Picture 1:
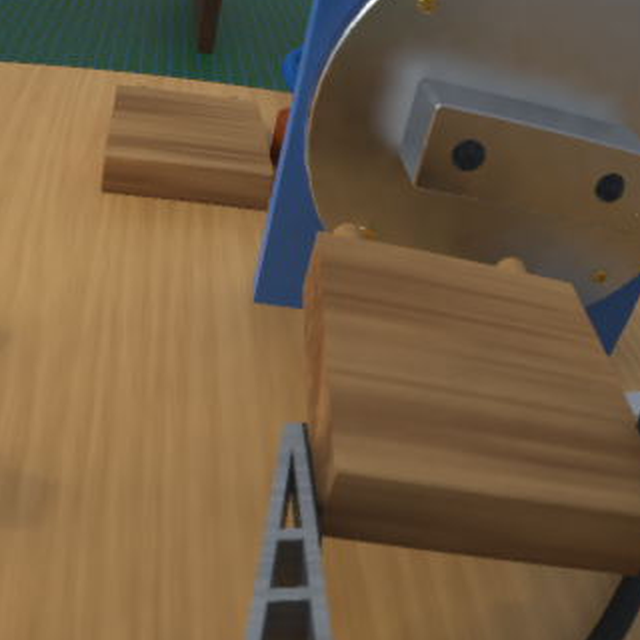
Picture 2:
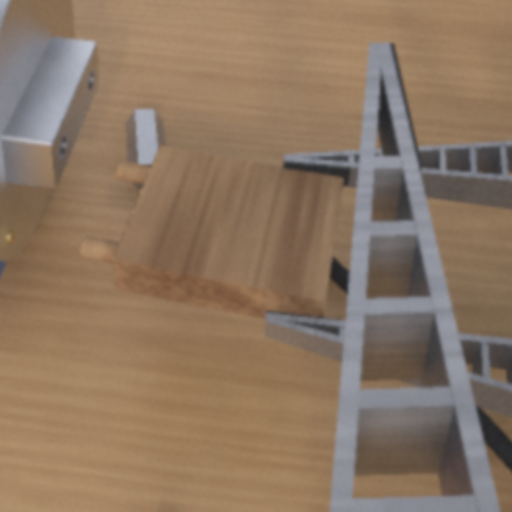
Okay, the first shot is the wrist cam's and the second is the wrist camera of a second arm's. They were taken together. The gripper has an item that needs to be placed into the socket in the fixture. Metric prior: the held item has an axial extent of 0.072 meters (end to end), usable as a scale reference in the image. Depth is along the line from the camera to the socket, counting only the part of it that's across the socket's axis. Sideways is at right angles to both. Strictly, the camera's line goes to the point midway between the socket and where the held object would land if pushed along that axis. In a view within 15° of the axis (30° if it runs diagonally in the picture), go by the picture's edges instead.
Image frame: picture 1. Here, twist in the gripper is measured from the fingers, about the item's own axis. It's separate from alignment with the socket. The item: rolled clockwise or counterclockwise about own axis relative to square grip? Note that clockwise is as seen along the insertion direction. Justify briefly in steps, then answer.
Across its leading end, its midline runs from [332, 233] to [522, 272]
Square in the fingers, that would run from [330, 250] to [527, 256]
So it's rolled about 11° clockwise
Final answer: clockwise
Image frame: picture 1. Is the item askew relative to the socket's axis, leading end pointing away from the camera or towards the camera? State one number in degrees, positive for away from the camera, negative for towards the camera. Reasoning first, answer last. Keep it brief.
If it were straight, the item would be seen about 34° from end-on
It's seen about 31° from end-on
Its tail end leans 34 - 31 = 3° towards the camera, so its leading end points away from the camera
Final answer: 3
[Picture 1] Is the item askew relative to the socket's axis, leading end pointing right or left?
right
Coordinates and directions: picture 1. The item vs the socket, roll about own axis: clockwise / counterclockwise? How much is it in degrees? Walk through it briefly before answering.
Across its leading end, its midline runs from [332, 233] to [522, 272]
Matched to the socket, that would run from [332, 233] to [522, 272]
So it's rolled about 0°
Final answer: 0 degrees
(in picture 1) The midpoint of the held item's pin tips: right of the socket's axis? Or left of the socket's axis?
left
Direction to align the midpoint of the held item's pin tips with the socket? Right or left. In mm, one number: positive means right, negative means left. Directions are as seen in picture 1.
28.0
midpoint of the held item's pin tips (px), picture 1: [430, 252]
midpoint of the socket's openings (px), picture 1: [542, 171]
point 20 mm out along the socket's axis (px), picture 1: [576, 219]
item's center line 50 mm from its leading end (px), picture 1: [477, 420]
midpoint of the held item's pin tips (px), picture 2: [100, 205]
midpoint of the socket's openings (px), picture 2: [77, 111]
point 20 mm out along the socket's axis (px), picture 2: [139, 119]
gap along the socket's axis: 12.7 mm
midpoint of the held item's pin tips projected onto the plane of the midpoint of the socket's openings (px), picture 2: [60, 200]
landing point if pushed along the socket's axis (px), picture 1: [417, 221]
